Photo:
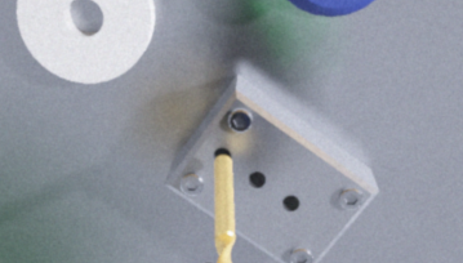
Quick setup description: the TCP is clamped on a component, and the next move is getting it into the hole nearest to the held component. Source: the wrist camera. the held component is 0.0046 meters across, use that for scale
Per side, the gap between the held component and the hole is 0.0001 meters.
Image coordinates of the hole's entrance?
x=222, y=156
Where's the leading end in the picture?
x=223, y=161
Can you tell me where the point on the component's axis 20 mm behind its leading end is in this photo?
x=224, y=209
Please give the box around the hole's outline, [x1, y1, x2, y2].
[213, 147, 231, 164]
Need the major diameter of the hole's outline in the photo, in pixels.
18
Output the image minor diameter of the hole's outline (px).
17
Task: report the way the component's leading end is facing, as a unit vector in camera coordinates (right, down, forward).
[-0.04, -0.56, 0.83]
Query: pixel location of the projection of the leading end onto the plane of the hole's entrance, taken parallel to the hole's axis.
x=224, y=155
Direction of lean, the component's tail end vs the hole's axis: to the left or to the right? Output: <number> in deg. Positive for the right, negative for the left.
5
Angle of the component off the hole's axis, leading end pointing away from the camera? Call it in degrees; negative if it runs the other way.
-14
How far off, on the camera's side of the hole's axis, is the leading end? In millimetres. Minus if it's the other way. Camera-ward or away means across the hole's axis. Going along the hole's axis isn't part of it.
0.3
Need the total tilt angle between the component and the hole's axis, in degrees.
15
